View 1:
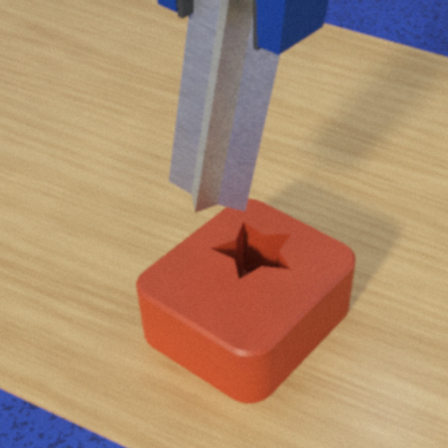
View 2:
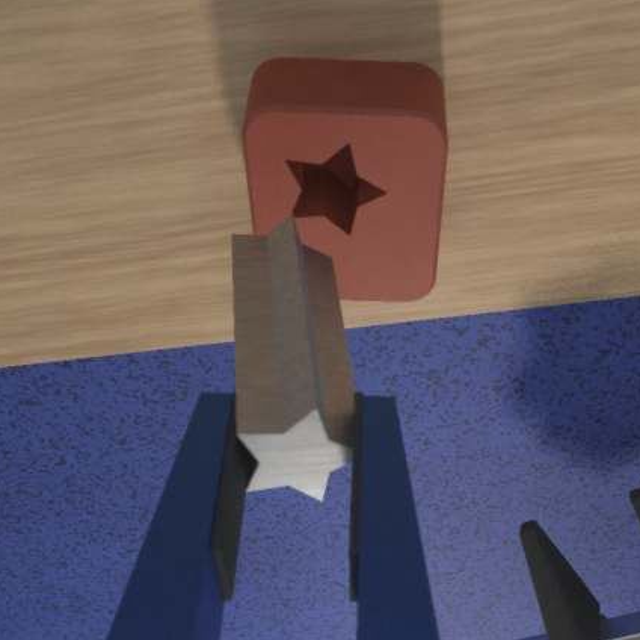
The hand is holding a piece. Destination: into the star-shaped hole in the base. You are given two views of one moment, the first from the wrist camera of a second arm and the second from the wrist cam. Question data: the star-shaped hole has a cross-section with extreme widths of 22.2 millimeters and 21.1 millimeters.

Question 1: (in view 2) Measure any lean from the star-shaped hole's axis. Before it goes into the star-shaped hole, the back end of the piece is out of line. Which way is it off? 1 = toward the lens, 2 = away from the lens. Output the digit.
1

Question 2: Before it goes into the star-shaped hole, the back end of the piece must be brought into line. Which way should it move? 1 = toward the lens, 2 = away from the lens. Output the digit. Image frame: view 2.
2

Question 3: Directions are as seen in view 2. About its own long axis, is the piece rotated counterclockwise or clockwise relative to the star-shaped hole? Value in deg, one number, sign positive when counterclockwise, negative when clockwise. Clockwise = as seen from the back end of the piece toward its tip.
0

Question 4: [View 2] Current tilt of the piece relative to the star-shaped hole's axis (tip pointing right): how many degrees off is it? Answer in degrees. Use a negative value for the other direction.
-7

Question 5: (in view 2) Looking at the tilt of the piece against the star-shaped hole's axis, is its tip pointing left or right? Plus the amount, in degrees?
Left, 7°

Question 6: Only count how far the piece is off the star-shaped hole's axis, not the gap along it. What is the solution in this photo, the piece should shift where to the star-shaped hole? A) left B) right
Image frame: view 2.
B

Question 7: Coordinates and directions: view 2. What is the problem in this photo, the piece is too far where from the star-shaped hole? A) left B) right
A

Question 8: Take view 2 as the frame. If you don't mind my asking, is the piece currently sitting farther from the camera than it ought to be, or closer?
farther

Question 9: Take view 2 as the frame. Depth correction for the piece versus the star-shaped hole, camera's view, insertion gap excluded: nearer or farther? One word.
nearer
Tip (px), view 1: [212, 189]
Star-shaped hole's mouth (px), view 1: [254, 250]
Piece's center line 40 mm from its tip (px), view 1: [238, 37]
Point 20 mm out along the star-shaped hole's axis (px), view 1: [255, 188]
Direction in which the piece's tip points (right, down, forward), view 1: [-0.22, 0.65, 0.72]
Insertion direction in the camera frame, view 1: [-0.05, 0.67, 0.74]
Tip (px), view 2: [278, 260]
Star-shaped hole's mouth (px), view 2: [332, 191]
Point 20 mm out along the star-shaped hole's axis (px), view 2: [328, 251]
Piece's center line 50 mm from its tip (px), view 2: [295, 430]
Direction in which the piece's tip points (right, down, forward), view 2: [-0.15, -0.72, 0.67]
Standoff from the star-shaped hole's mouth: 1.7 cm
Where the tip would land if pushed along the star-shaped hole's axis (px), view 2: [285, 207]
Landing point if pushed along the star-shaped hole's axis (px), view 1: [214, 242]
